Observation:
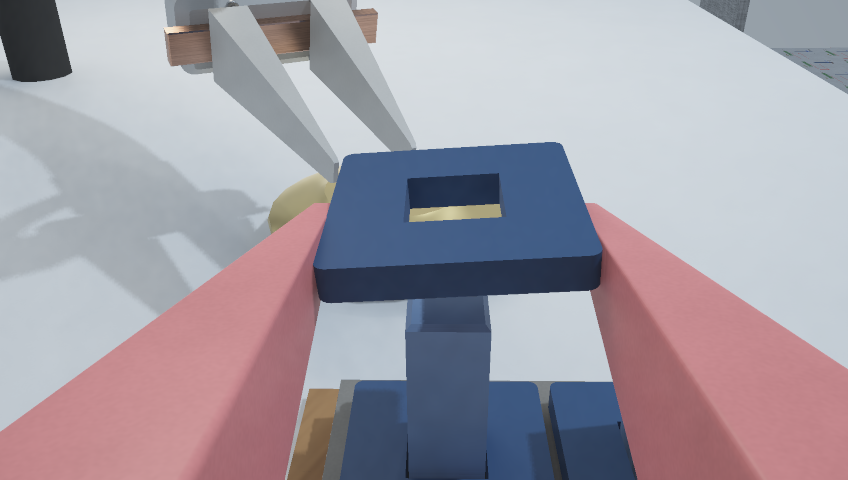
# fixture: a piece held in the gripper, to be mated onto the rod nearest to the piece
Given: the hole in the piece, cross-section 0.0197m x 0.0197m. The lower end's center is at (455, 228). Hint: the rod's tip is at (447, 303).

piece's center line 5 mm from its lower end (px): (454, 206)
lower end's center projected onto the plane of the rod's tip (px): (454, 300)
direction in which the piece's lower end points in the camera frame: [0.07, 0.86, 0.50]
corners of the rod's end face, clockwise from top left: (413, 284), (481, 284), (485, 324), (411, 323)
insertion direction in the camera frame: [0.01, 0.88, 0.48]
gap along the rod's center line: 17.9 mm
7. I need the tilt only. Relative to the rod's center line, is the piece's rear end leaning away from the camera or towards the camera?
towards
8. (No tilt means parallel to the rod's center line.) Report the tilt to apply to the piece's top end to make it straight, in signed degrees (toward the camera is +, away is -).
-2°
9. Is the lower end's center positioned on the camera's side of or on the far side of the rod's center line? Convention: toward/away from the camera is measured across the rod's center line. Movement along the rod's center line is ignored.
far side
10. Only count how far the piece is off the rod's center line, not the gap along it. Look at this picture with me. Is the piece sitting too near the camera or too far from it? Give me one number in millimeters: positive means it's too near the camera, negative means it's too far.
-1.1 mm
